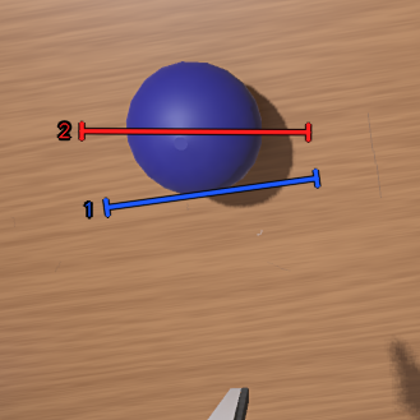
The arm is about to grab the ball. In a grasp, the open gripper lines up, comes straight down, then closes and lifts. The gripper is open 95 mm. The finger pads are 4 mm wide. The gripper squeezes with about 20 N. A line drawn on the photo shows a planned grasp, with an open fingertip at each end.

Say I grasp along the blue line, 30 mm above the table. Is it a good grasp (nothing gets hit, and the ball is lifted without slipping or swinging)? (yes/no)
no
